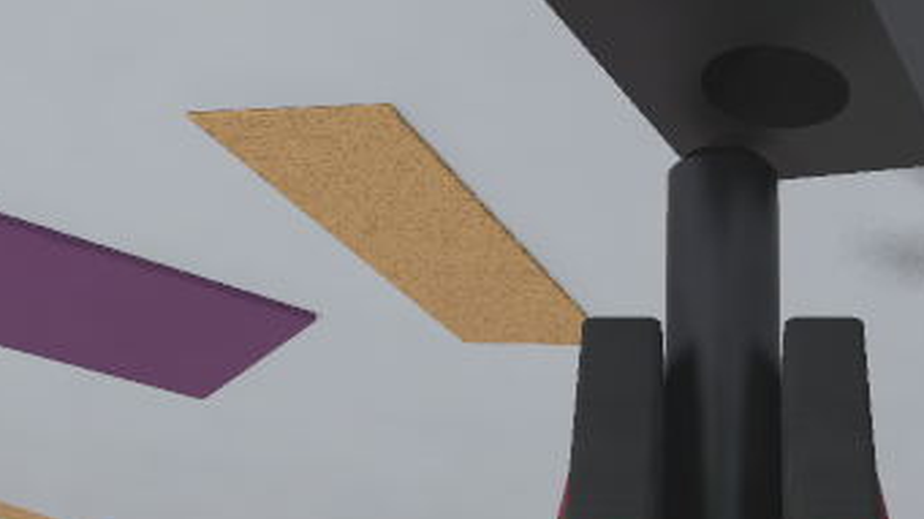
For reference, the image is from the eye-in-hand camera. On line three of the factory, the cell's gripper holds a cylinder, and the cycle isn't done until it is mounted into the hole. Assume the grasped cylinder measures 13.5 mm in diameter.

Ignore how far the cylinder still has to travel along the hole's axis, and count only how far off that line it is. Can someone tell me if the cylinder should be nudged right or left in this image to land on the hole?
It should be nudged right.

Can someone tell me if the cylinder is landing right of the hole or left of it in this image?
It's landing left of it.

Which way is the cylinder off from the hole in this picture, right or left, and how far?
Left, 5 mm

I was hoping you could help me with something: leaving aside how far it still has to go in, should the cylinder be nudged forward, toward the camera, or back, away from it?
forward

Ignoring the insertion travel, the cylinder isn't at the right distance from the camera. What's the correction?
Bring it closer to the camera.

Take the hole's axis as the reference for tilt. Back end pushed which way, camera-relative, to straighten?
Toward the camera.

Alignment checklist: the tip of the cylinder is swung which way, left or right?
left
